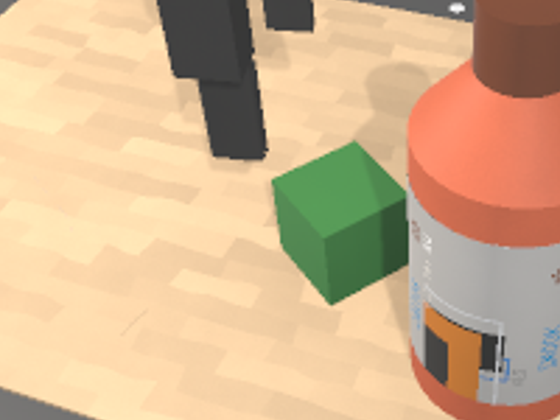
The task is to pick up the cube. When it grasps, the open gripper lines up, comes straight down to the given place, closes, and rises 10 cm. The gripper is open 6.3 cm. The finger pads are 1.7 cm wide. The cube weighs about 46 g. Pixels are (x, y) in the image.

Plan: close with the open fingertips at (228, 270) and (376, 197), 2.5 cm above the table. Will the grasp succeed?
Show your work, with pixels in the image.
Way in: a finger hits the cube at (366, 162).
Answer: No
